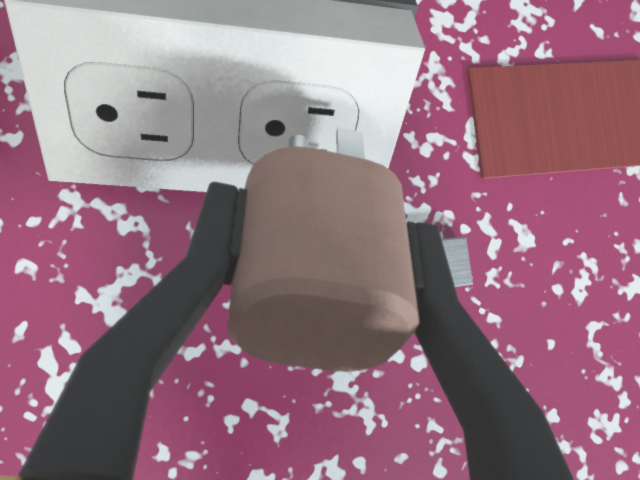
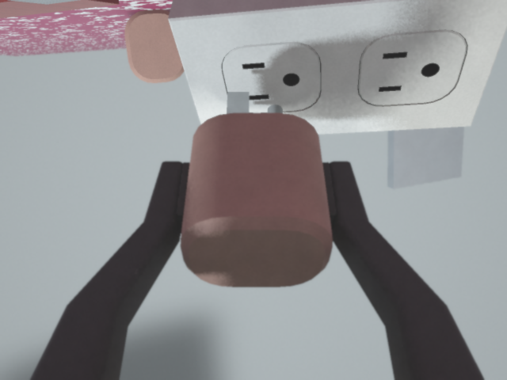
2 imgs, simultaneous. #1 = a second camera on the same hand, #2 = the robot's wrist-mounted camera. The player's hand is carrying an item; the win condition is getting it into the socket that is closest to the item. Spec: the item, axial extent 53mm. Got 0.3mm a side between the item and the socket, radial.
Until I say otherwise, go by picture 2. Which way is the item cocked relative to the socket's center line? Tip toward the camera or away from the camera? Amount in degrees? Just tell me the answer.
4 deg away

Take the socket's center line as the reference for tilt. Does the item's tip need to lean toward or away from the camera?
It needs to lean toward the camera.

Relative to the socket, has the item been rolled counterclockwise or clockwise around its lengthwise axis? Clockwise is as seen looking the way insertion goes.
Clockwise

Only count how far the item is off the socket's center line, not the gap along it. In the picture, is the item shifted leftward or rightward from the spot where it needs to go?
It's shifted leftward.

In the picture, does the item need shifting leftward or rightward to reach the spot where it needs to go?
It needs shifting rightward.

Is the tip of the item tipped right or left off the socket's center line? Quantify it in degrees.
2 deg left

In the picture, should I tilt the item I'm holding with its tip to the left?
No
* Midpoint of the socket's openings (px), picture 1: (297, 130)
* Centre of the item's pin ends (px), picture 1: (321, 146)
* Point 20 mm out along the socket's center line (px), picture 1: (300, 181)
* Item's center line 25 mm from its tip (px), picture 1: (321, 222)
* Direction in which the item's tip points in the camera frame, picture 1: [0.00, -0.77, 0.64]
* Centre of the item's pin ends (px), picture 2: (255, 109)
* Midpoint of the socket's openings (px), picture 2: (272, 81)
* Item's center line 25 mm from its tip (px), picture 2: (256, 170)
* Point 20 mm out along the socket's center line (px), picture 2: (271, 128)
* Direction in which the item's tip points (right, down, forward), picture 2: [0.00, -0.77, 0.64]
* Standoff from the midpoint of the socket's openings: 9.3 mm
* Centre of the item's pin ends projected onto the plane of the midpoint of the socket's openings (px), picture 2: (256, 88)
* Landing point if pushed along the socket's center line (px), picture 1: (319, 123)

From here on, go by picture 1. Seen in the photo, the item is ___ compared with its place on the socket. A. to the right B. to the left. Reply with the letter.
A

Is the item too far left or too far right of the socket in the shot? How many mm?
Right, 5.6 mm
